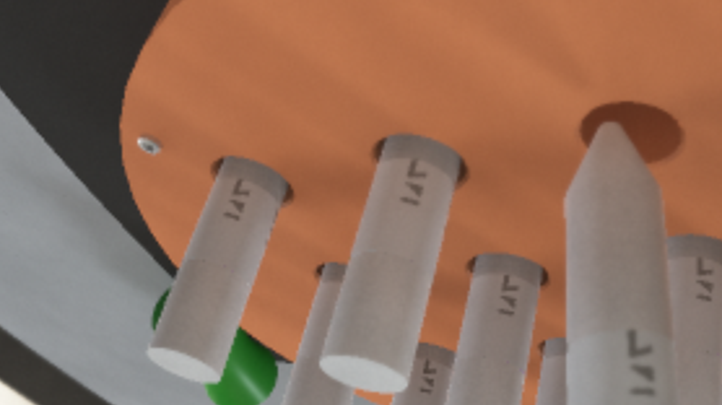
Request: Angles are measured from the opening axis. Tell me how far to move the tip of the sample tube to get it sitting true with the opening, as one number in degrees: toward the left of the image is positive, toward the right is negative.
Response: -8°
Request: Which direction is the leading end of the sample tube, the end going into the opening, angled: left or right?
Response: left
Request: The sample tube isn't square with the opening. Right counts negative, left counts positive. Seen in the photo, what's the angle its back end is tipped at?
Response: -8°
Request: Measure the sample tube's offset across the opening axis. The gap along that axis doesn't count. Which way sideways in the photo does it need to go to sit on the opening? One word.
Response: right
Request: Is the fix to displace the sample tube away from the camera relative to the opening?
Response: Yes
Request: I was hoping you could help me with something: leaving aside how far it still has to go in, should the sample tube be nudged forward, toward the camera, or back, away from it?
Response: back
